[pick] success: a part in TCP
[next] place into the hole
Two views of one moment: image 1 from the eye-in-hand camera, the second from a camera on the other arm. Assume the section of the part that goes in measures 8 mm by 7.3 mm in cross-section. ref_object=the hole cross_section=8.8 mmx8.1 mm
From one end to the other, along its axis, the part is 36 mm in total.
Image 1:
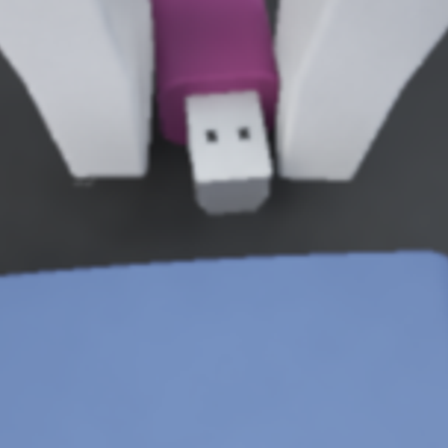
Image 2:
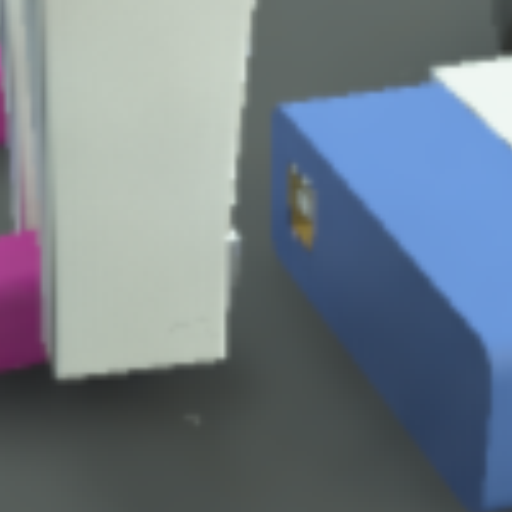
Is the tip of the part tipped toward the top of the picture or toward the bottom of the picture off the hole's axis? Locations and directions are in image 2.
up
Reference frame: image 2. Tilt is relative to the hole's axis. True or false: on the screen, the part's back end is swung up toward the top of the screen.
False
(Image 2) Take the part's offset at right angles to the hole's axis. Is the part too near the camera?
Yes
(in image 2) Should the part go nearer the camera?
No
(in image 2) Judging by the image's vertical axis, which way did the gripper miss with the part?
Down
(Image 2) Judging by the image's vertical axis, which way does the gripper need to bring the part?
Up
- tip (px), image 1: [233, 195]
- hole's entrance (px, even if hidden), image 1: [322, 296]
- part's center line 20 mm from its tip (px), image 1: [213, 63]
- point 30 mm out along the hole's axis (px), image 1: [289, 71]
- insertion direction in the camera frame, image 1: [0.08, 0.97, -0.22]
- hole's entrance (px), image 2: [301, 209]
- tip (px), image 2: [230, 249]
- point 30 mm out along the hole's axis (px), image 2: [74, 244]
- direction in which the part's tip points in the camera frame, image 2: [0.95, -0.25, 0.21]
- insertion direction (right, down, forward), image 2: [0.96, -0.17, 0.22]
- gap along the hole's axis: 12 mm
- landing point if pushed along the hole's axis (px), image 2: [324, 234]
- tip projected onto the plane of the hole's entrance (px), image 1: [243, 299]
